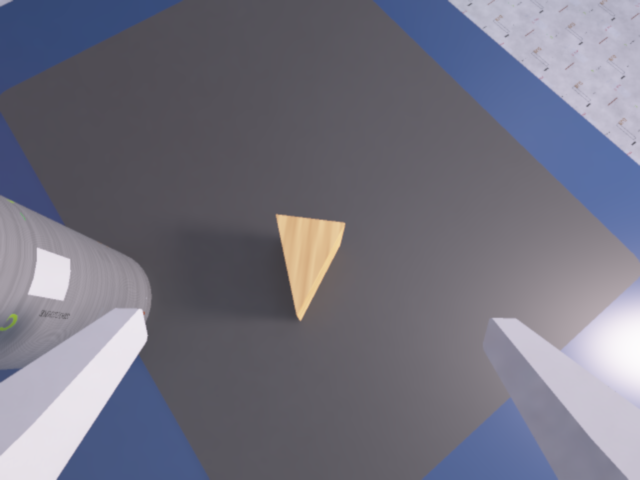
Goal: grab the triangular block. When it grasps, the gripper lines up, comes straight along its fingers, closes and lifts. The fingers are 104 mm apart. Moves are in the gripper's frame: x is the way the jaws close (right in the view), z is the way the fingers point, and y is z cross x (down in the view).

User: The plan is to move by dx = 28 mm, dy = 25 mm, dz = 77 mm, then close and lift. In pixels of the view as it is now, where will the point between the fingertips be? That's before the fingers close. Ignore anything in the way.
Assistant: (369, 277)

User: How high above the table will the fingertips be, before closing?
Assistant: 28 mm

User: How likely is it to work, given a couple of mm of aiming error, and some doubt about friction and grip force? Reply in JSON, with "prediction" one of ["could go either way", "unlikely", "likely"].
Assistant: {"prediction": "likely"}
